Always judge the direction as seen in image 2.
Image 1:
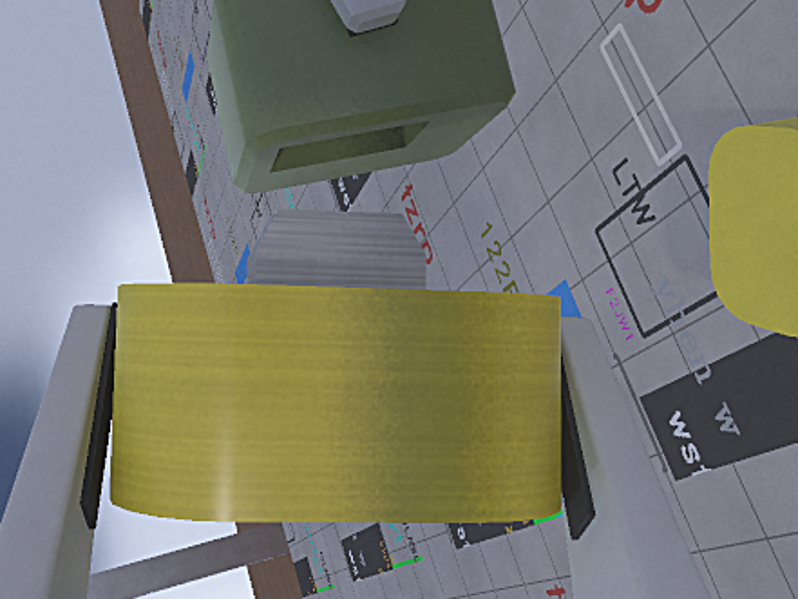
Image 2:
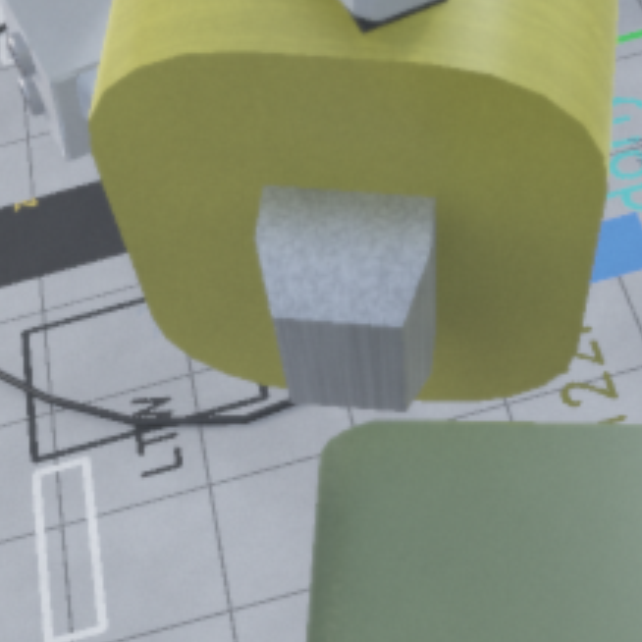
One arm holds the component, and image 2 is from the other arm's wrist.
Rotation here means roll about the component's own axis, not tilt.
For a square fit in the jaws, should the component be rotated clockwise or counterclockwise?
clockwise
